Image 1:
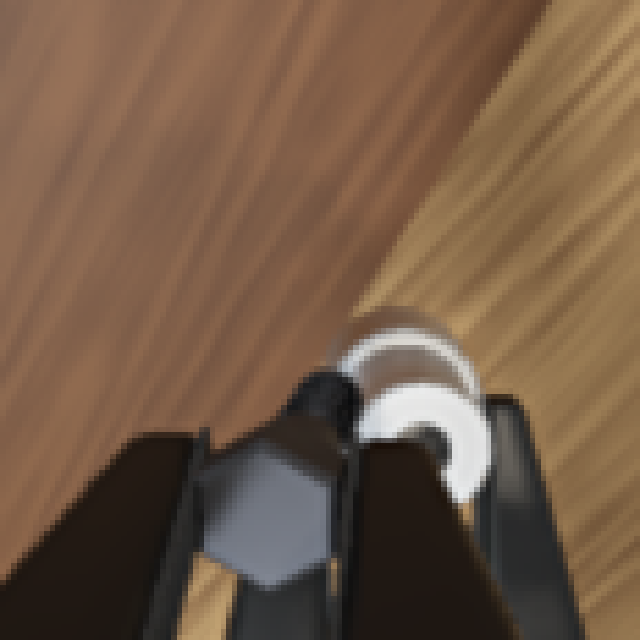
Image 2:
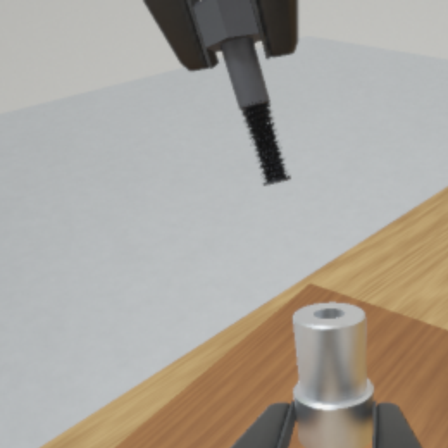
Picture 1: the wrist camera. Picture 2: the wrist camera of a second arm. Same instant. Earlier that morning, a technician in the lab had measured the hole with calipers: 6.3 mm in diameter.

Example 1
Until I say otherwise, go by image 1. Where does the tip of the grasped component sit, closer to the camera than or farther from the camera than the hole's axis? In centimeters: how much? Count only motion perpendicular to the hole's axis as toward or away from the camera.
1.42 cm closer
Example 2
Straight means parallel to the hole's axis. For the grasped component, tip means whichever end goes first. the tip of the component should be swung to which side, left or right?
left
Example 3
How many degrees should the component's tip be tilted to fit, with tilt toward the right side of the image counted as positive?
-11°
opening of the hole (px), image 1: [421, 452]
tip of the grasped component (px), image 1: [329, 401]
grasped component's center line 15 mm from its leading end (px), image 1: [298, 459]
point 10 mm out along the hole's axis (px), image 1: [433, 484]
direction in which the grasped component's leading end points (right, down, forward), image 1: [0.09, -0.33, 0.94]
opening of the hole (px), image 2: [329, 313]
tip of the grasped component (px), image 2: [277, 182]
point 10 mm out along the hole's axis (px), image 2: [326, 261]
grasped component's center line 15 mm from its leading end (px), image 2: [250, 90]
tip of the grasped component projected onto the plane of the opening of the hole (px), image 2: [289, 295]
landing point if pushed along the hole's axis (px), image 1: [316, 338]
